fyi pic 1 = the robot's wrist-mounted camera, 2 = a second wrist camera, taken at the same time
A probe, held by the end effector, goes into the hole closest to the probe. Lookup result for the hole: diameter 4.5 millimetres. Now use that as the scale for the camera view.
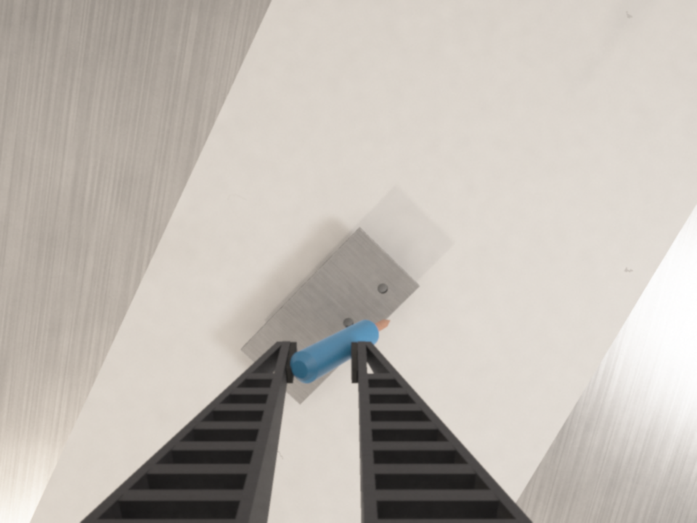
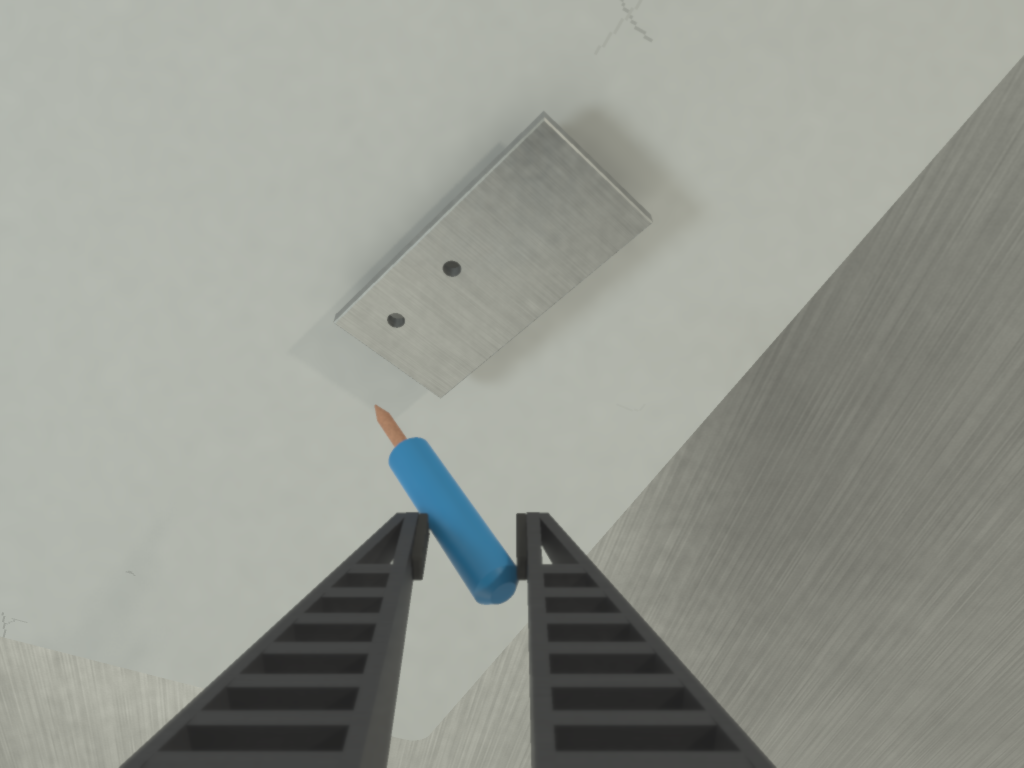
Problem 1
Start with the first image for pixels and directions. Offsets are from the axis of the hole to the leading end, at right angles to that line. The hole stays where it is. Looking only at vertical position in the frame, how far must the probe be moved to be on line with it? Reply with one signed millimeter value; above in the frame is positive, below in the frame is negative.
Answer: +4 mm
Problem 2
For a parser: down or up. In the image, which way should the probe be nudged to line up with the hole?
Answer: up
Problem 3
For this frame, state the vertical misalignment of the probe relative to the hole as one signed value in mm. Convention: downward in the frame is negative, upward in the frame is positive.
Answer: -4 mm
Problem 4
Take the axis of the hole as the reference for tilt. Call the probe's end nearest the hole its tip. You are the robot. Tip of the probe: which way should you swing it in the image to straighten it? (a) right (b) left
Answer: b
